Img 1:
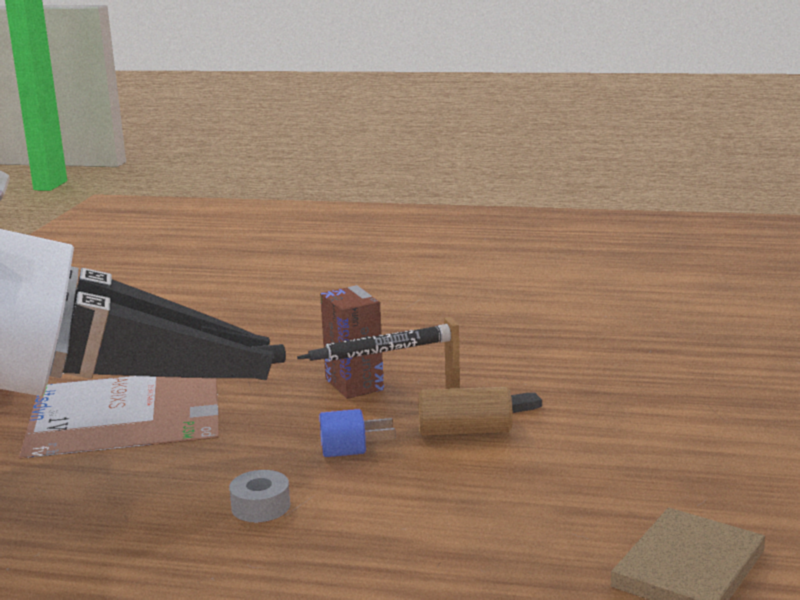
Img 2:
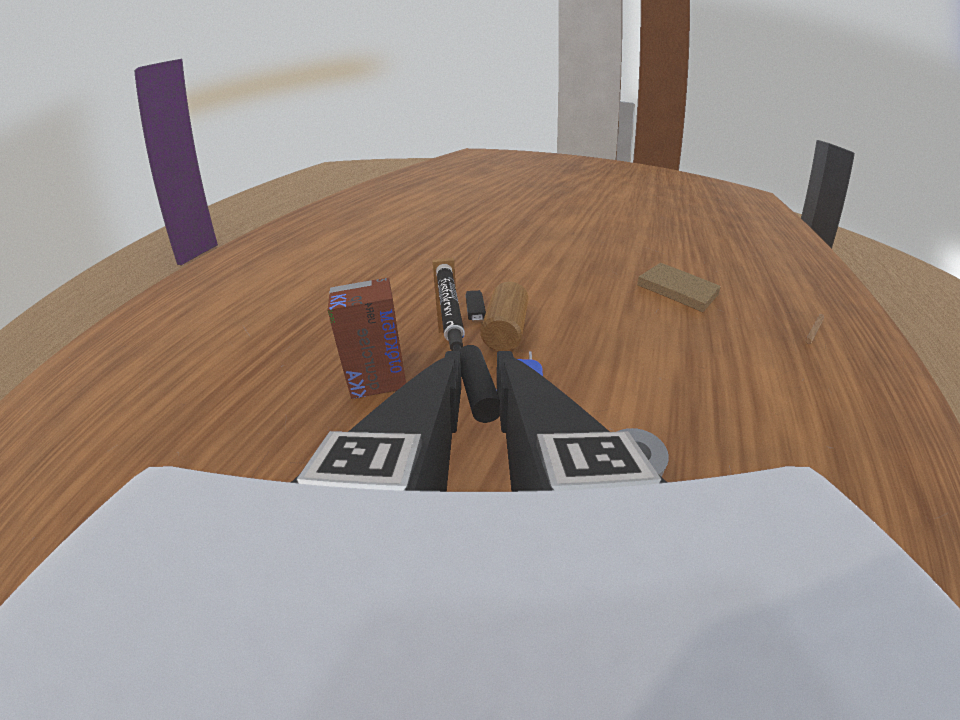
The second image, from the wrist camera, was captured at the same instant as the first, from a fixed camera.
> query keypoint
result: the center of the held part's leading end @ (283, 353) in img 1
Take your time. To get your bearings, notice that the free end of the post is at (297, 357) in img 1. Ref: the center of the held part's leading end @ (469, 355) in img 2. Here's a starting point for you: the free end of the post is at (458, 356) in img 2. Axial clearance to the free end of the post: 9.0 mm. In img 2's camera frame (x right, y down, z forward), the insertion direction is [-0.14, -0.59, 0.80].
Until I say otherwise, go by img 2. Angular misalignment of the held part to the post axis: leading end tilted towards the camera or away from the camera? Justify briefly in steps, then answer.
If it were straight, the held part would be seen about 36° from end-on
It's seen about 31° from end-on
Its tail end leans 36 - 31 = 5° towards the camera, so its leading end points away from the camera
Final answer: away
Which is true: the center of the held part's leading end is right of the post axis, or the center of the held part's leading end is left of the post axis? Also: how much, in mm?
4.8 mm right
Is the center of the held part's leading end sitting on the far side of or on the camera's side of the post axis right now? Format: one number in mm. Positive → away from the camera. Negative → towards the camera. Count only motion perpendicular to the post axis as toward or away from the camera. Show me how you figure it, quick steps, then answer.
Img 2: leading end at (469, 355), post at (458, 356)
Img 1: leading end at (283, 353), post at (297, 357)
Let g be the gap along the axis, d the offset away from img 2's camera, and s the offset to the right in img 2
s ≈ 4.8 mm
In img 2 it looks 0.6 mm out along the axis: 0.59 g + 0.81 d - 0.02 s = 0.6
In img 1 it looks 7.4 mm out along the axis: 0.98 g + 0.07 d - 0.2 s = 7.4
Solving: g = 8.9 mm, d = -5.6 mm
Final answer: -5.6
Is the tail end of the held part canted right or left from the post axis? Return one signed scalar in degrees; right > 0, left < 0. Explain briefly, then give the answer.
Leading end at (469, 355)
30 mm back along its center line: (482, 396)
If it were straight, that would be at (478, 403)
The difference has a component of 5.0 px right
At about 2.72 px/mm, that's 5.0 / 2.72 = 1.8 mm
Its tail end leans asin(1.8 / 30) = 3° that way, so its leading end points left
Final answer: 3
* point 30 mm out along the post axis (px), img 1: (247, 366)
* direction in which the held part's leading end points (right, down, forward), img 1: [0.92, -0.07, 0.38]
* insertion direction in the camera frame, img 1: [0.94, -0.15, 0.30]
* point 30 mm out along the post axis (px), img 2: (465, 400)
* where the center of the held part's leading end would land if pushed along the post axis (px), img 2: (466, 344)
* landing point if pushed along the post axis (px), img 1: (298, 350)
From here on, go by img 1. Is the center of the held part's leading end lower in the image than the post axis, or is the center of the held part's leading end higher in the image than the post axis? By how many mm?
4.0 mm higher
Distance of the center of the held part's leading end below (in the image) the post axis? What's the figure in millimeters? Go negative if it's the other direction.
-4.0
